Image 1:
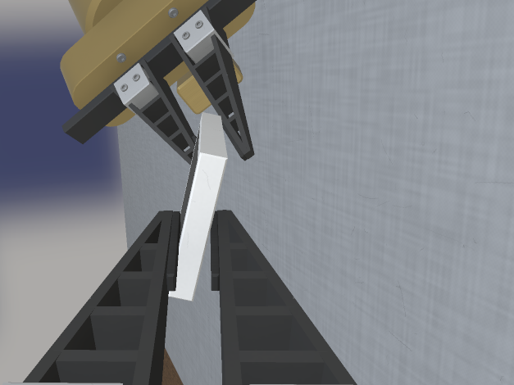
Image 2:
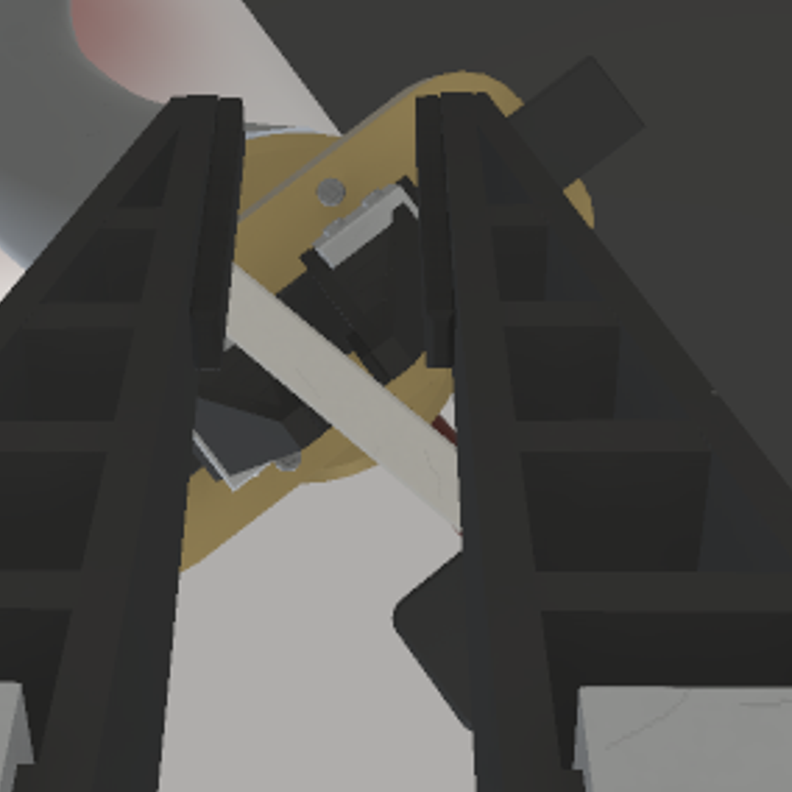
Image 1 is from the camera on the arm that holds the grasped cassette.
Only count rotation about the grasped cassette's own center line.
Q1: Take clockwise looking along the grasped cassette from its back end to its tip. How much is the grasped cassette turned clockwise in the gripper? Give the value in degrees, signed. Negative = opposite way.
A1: 13
